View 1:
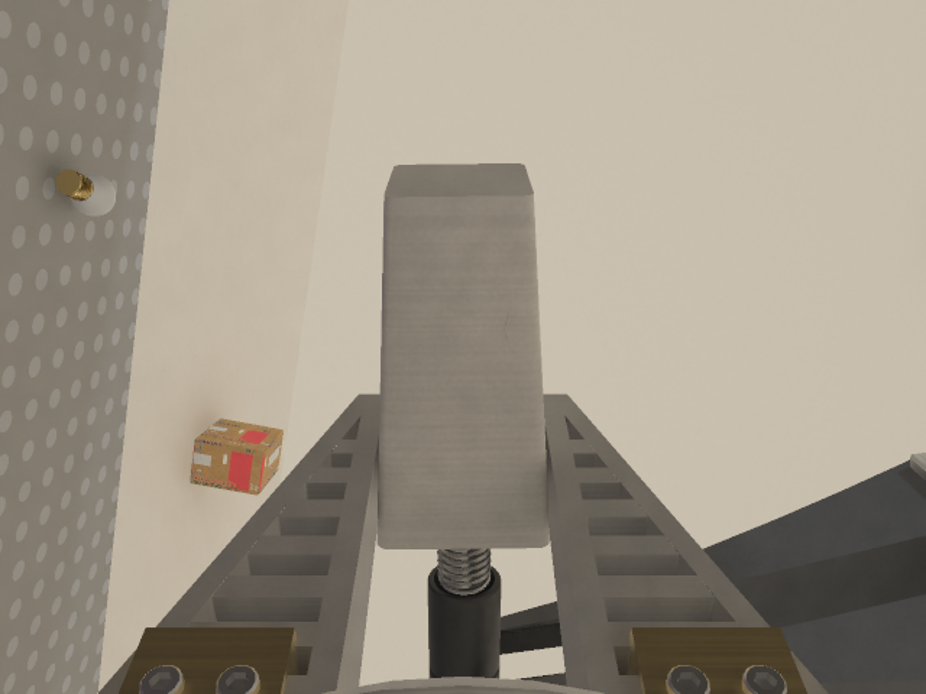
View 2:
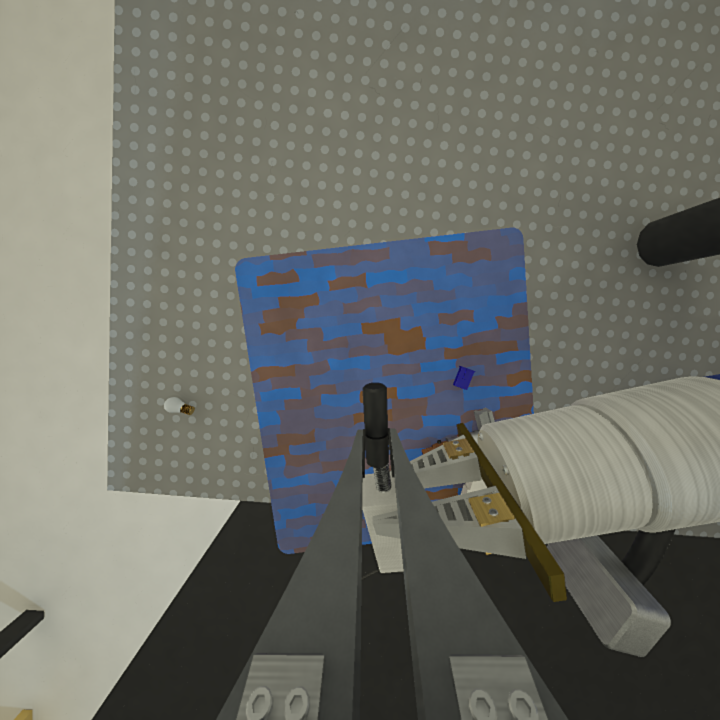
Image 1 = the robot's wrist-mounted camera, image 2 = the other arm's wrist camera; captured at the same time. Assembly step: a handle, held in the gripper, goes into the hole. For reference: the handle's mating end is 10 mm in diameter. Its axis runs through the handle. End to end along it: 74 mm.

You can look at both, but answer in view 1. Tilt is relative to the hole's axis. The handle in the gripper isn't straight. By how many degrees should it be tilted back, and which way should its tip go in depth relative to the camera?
5.4°, tip toward the camera
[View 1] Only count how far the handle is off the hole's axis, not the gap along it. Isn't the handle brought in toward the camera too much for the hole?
Yes
